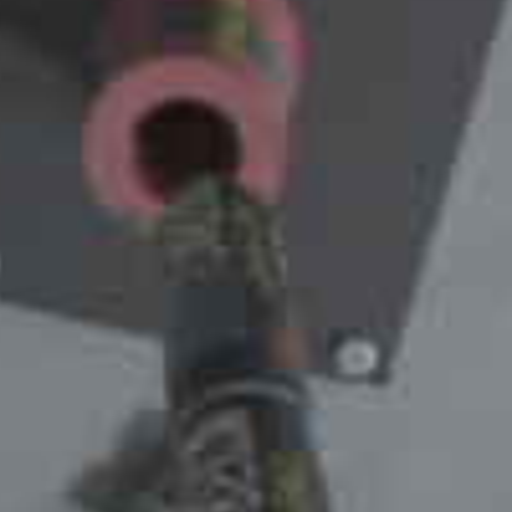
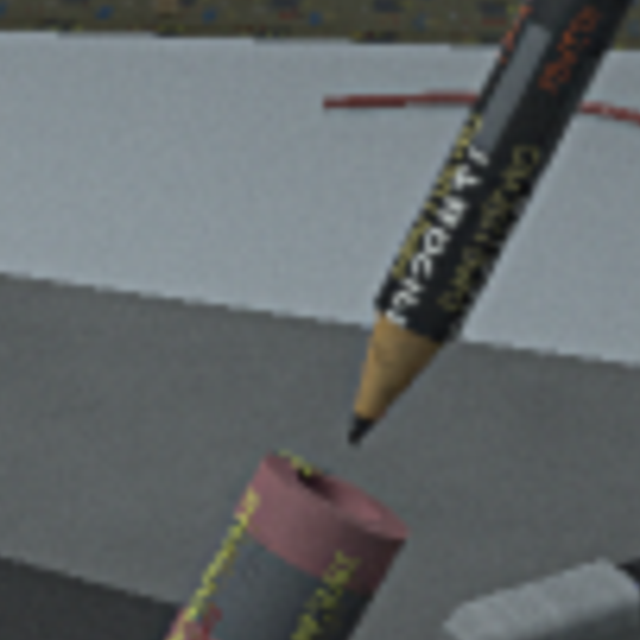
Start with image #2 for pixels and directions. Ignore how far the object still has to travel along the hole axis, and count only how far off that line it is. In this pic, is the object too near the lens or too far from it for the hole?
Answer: Too near
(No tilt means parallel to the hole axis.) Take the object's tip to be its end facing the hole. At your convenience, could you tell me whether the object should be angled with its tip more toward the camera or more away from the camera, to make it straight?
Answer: Toward
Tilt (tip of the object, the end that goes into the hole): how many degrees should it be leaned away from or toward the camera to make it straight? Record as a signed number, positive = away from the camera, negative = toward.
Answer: -5°
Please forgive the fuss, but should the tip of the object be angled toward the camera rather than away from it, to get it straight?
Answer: Yes
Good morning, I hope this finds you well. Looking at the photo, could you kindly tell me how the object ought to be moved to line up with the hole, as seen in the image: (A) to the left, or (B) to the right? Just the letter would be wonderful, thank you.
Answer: B
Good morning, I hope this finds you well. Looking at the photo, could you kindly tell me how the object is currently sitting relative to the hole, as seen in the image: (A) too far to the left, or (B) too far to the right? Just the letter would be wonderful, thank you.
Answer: A
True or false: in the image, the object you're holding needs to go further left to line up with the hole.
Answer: False
